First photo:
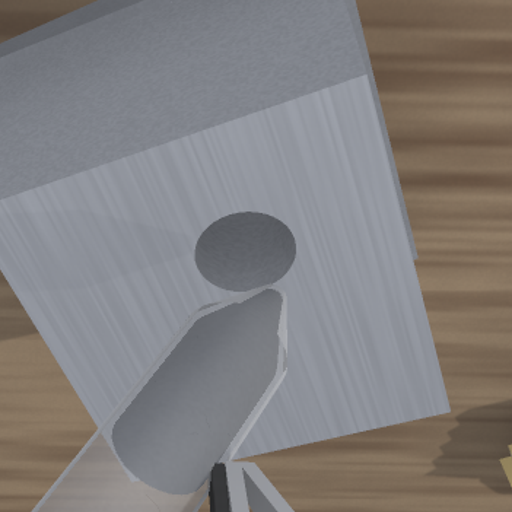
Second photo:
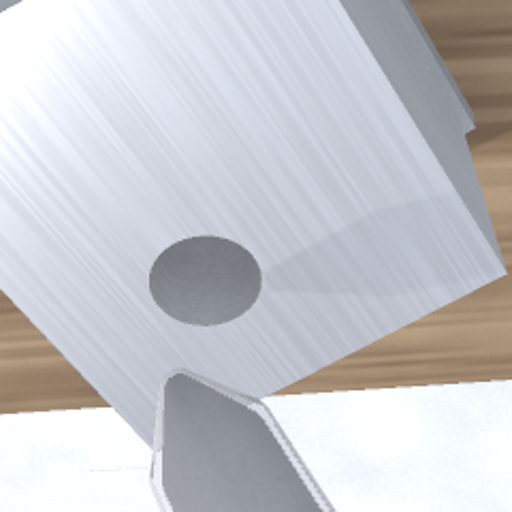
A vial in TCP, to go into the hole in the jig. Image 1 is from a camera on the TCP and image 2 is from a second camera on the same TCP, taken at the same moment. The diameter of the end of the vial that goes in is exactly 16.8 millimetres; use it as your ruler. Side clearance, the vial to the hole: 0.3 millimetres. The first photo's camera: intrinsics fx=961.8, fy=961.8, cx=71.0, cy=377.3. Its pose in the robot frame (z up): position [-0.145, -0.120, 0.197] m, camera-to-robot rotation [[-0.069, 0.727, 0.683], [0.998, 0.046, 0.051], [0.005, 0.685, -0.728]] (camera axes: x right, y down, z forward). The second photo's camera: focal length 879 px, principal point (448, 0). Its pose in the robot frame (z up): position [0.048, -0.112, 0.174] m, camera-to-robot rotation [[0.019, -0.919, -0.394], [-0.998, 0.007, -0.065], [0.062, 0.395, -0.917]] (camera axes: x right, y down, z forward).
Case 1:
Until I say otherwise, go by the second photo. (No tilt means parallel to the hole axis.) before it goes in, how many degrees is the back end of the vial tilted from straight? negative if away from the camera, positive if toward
+8°

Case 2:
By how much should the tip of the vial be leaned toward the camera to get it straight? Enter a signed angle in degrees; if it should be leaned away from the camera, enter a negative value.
8°

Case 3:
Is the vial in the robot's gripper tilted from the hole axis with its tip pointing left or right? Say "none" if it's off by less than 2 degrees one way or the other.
Left

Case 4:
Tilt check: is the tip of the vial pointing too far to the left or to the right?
left

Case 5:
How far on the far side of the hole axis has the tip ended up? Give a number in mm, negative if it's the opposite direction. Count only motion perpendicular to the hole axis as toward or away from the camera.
4.9

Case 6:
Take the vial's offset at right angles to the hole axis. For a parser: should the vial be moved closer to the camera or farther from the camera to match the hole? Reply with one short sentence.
It should be moved closer to the camera.
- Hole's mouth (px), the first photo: (245, 253)
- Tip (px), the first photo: (273, 295)
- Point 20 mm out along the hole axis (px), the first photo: (252, 330)
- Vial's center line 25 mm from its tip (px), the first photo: (205, 390)
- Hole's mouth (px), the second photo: (205, 281)
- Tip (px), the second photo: (174, 380)
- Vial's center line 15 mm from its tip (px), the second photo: (214, 452)
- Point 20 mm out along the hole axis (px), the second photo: (188, 376)
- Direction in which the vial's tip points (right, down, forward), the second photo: [-0.58, -0.29, 0.76]
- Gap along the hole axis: 15.9 mm
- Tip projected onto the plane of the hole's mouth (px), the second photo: (189, 305)
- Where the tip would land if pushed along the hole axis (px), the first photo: (266, 234)
